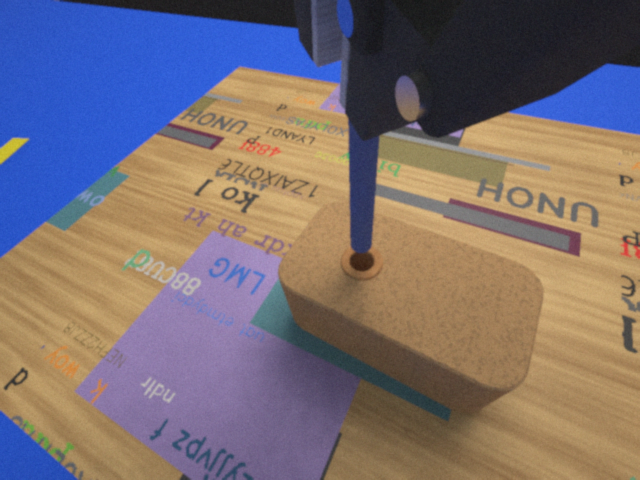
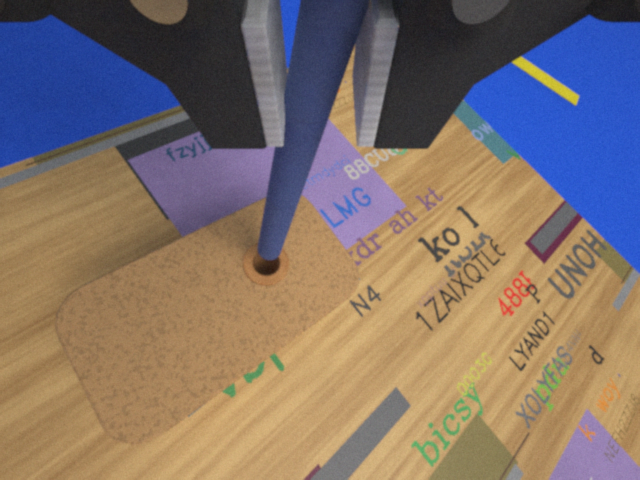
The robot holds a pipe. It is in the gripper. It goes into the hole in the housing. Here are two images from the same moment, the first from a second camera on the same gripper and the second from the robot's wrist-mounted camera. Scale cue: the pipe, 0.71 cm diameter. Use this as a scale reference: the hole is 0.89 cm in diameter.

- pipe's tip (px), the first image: (361, 244)
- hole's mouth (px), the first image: (361, 260)
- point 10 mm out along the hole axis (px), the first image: (362, 243)
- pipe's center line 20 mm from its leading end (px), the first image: (362, 203)
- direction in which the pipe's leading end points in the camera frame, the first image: [0.09, 0.60, 0.80]
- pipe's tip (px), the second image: (269, 248)
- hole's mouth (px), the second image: (266, 262)
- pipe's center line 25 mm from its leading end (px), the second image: (280, 208)
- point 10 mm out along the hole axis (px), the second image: (269, 250)
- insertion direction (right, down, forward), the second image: [-0.24, 0.40, 0.89]
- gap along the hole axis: 10.2 mm
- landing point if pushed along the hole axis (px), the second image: (266, 260)
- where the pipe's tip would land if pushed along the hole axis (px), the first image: (360, 261)
